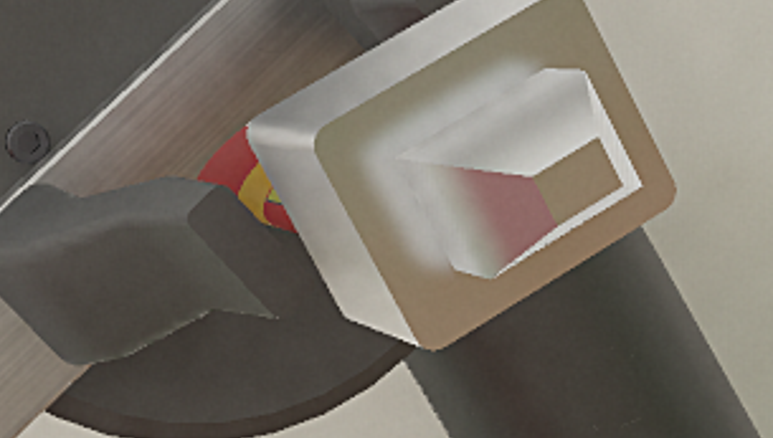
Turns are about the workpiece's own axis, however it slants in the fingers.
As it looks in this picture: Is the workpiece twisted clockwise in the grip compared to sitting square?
yes
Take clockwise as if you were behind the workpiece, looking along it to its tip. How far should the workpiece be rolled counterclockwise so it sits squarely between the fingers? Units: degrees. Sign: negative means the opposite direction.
-14
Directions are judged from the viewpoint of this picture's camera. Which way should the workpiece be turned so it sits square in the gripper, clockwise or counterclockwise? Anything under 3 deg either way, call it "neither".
counterclockwise
